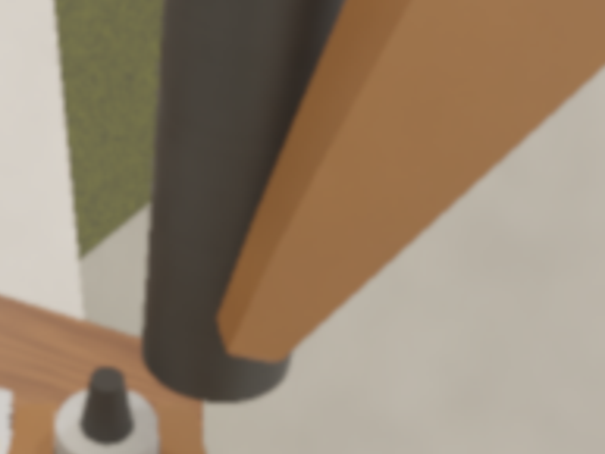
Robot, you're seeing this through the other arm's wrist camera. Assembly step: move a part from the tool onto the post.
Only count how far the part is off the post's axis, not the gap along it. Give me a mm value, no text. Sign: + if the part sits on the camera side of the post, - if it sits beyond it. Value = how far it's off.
-3.8
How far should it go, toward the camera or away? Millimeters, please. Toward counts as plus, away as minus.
+3.8 mm
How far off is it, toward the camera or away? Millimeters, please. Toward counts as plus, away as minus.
-3.8 mm
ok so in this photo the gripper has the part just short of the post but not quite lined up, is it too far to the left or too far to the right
too far to the right
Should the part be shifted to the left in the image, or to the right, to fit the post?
It should be shifted to the left.
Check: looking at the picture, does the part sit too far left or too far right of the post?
Too far right
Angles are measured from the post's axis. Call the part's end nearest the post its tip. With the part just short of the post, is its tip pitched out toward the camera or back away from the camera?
Out toward the camera
